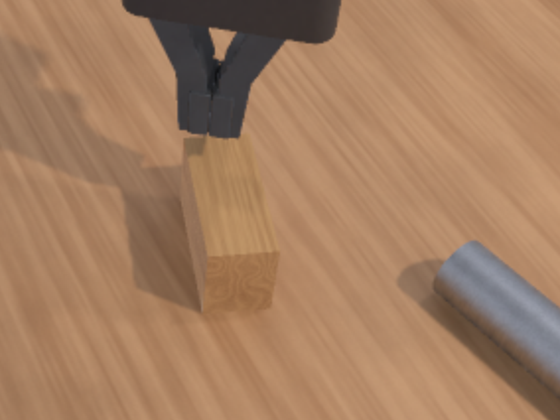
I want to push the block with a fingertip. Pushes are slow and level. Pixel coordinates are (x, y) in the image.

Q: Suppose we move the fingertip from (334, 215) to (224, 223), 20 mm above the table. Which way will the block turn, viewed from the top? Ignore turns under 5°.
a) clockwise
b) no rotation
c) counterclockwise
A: a
